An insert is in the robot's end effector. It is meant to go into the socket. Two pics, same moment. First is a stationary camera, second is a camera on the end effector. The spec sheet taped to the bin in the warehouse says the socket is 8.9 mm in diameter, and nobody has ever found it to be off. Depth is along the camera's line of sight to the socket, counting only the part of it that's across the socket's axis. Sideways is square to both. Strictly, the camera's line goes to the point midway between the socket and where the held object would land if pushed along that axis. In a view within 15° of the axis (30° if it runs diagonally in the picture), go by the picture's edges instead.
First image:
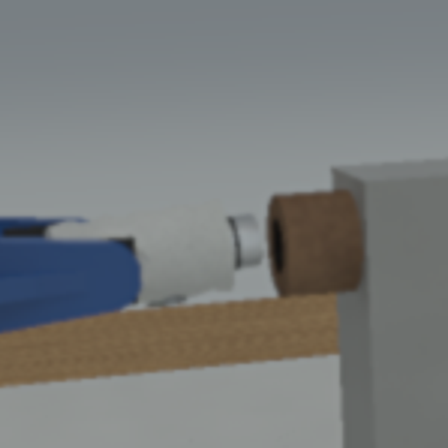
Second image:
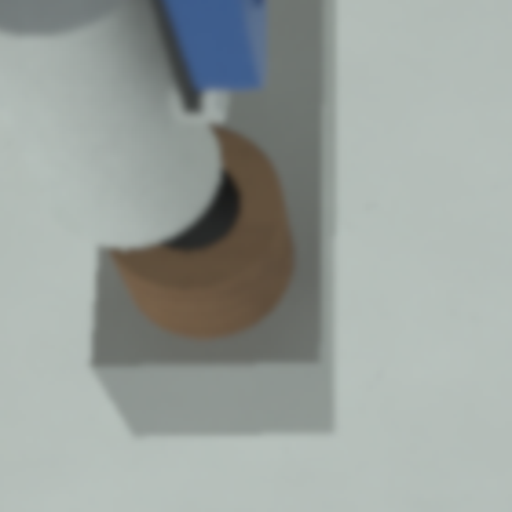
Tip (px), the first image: (255, 239)
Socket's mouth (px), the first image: (277, 246)
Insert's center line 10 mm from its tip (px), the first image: (192, 249)
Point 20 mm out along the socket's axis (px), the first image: (150, 255)
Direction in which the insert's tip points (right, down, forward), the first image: [0.96, -0.14, 0.22]
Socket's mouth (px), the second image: (190, 204)
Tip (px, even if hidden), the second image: (143, 202)
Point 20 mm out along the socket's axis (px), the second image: (149, 84)
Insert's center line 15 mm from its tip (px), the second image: (103, 99)
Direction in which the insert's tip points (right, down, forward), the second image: [0.03, 0.40, 0.92]
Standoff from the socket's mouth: 4 mm
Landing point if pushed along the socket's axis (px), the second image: (152, 223)
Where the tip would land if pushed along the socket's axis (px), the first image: (281, 237)
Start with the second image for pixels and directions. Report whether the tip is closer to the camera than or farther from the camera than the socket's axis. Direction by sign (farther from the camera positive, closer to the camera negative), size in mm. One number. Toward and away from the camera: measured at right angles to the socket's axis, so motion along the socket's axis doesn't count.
-1
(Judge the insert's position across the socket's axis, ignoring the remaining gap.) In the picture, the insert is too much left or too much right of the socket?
Too much left
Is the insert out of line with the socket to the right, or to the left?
left
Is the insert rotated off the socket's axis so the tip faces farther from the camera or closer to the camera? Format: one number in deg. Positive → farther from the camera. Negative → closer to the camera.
-4
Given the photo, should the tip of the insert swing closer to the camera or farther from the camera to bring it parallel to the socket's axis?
Farther
